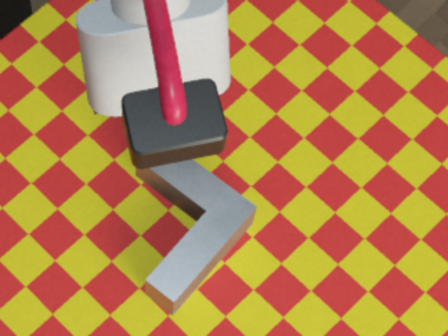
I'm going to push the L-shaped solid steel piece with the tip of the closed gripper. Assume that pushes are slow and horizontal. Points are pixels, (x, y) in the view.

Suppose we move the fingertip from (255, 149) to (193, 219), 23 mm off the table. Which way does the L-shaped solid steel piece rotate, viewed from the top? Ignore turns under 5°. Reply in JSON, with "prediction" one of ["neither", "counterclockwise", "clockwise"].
{"prediction": "neither"}
